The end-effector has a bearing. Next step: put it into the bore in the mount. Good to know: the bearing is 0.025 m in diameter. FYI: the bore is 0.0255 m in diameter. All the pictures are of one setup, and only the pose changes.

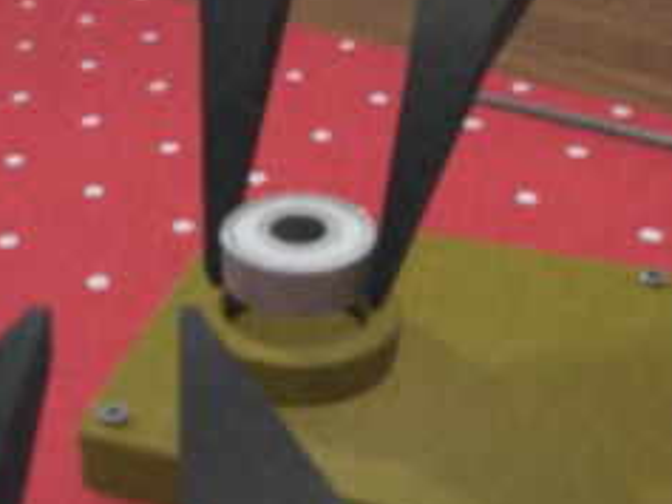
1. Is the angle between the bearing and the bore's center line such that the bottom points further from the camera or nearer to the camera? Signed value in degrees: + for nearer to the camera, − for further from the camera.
0.0
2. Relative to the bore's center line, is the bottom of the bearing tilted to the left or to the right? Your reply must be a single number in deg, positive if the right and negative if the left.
0.0

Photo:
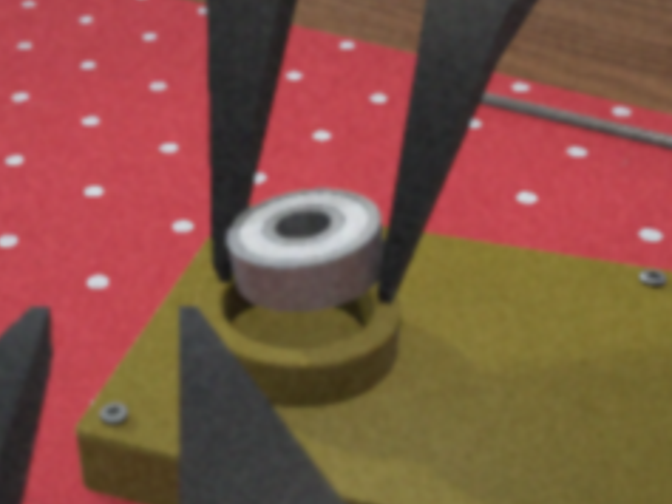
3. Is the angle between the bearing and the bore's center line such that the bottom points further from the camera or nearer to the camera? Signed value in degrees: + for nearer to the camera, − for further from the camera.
1.6
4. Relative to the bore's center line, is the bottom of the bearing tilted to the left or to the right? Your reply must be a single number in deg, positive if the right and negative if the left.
9.3

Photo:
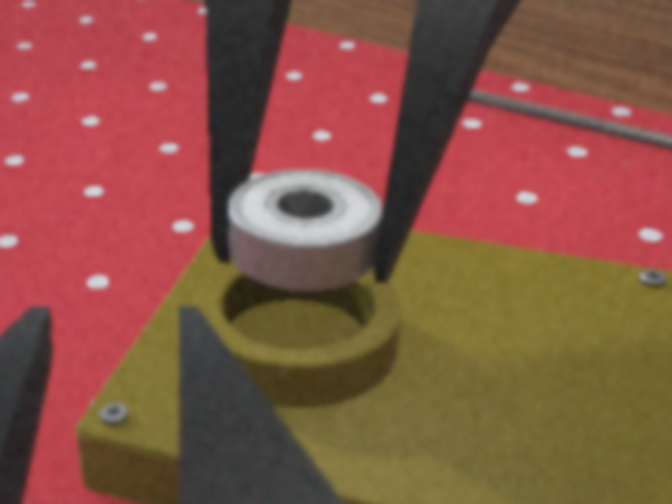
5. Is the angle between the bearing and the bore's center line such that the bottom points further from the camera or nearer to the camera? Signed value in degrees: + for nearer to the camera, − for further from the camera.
-0.2
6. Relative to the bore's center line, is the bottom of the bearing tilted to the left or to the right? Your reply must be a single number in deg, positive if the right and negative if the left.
-1.1
